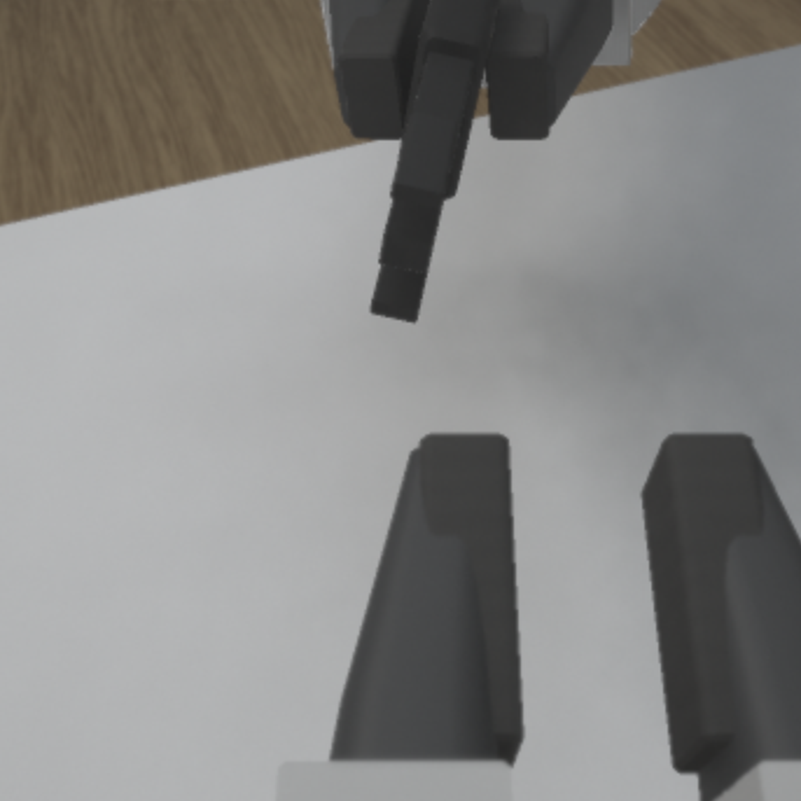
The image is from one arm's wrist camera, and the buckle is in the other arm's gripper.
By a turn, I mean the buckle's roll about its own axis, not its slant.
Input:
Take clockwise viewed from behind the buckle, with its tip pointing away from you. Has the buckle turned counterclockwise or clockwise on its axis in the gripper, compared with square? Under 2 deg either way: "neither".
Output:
counterclockwise

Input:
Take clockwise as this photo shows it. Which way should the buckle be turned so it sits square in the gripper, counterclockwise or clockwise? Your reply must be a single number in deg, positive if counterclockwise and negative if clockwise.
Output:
15

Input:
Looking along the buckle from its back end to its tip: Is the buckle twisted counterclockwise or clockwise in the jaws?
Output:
counterclockwise

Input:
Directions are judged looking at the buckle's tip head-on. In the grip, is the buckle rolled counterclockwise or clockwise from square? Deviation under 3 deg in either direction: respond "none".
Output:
clockwise
